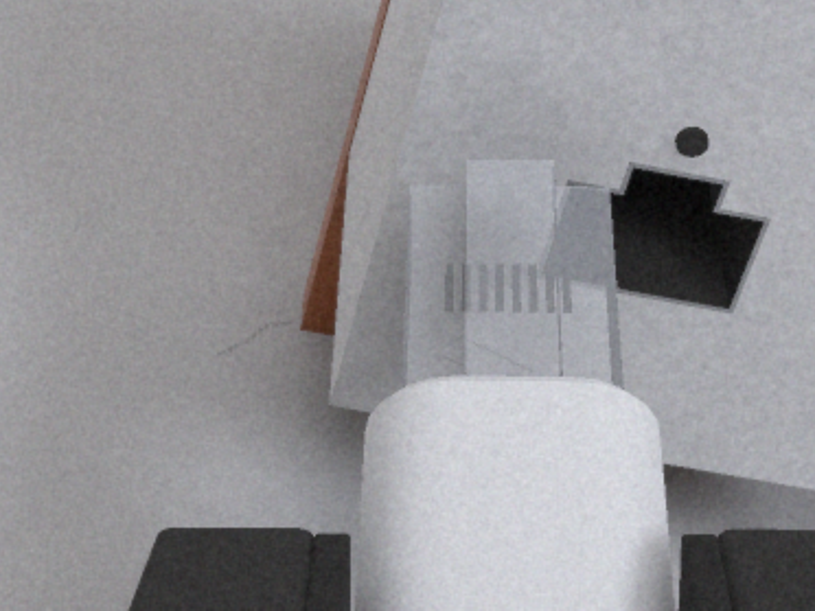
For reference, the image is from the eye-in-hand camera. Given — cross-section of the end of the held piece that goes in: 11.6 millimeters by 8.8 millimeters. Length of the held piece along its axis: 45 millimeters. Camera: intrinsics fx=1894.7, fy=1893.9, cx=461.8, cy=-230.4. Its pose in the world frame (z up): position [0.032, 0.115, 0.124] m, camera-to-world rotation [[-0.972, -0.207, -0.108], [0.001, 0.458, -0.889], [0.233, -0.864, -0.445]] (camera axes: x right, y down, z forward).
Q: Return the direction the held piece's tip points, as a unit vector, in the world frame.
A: [0.02, -0.99, 0.14]
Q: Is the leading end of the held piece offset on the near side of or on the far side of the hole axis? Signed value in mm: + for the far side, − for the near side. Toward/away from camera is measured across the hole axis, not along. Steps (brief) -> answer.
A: Tip at [508, 221], hole at [651, 248]
Gap along the axis ≈ 3.8 mm
Pushed straight in, it lands at [507, 179]
Its miss has a component of 79.1 px to the near side
Scale that way ≈ 12.64 px/mm
Offset = 79.1 / 12.64 = 6.3 mm
Final answer: -6.3
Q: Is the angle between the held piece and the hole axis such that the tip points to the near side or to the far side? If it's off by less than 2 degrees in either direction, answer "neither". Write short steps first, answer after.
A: Tip at [508, 221]
20 mm back along its center line: [513, 526]
If it were straight, that would be at [517, 489]
The difference has a component of 40.5 px to the far side
At about 14.14 px/mm, that's 40.5 / 14.14 = 2.9 mm
Its back end leans asin(2.9 / 20) = 8° that way, so its tip points to the near side
Final answer: Near side
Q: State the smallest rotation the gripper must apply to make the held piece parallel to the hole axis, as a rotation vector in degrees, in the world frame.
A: [8, 0, -1]
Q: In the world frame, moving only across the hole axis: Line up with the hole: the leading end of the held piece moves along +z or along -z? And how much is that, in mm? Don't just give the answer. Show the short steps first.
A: Move right ≈ 8.5 mm, along [-0.95, 0.00, 0.32]
Move to the far side ≈ 6.3 mm, along [-0.32, 0.00, -0.95]
z: 8.5 × 0.32 + 6.3 × -0.95 = -3.3 mm
Final answer: 3.3 mm -z
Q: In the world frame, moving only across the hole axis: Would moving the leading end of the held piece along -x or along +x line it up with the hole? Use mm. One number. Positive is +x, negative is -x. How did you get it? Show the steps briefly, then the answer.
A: Move right ≈ 8.5 mm, along [-0.95, 0.00, 0.32]
Move to the far side ≈ 6.3 mm, along [-0.32, 0.00, -0.95]
x: 8.5 × -0.95 + 6.3 × -0.32 = -10.1 mm
Final answer: -10.1
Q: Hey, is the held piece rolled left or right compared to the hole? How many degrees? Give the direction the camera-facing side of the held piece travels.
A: 13 degrees left
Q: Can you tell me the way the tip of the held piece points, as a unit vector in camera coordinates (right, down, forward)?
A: [0.01, -0.58, 0.81]
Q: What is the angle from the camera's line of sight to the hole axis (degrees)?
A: 42
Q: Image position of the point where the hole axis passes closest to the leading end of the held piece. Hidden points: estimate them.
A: [657, 290]
